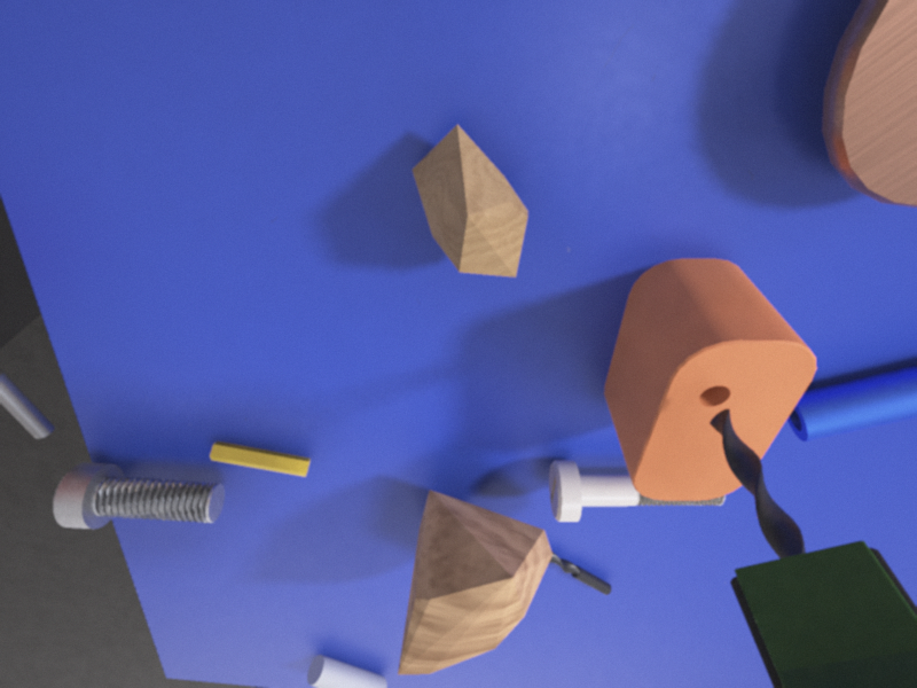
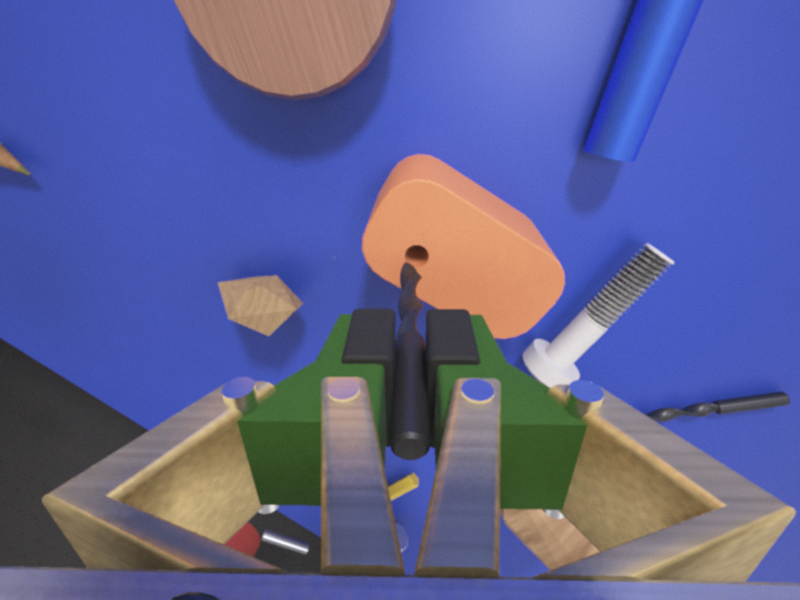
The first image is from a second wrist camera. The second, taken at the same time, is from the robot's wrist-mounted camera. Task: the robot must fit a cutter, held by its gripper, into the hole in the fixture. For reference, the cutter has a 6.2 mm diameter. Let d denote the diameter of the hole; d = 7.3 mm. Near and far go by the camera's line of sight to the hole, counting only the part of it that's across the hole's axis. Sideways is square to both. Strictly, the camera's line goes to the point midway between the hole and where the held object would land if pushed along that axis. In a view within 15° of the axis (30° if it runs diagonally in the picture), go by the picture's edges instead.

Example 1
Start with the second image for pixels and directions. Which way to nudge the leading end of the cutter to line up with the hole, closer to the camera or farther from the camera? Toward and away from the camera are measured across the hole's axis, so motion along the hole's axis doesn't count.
Closer

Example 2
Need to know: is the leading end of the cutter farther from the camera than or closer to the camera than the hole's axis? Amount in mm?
1.4 mm farther

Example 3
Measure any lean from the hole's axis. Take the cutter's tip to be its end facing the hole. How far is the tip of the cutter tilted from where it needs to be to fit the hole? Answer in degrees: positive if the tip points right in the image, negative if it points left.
-2°

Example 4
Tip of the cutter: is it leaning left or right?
Left.
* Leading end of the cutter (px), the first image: (719,416)
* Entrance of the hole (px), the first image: (714,396)
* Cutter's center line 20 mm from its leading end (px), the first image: (760,493)
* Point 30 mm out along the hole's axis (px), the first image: (776,505)
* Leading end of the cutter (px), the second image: (410,270)
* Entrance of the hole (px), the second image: (416,256)
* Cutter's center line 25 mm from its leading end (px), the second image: (410,316)
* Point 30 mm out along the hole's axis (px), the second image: (414,306)
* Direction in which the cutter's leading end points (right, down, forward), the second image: [0.02, -0.50, 0.87]
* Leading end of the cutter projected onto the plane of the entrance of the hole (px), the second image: (411,260)
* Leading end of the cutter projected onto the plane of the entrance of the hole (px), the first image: (707,394)

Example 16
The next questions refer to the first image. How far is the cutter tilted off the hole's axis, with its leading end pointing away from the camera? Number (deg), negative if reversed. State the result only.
-2

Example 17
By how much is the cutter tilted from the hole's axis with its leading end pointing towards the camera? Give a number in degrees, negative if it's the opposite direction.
2
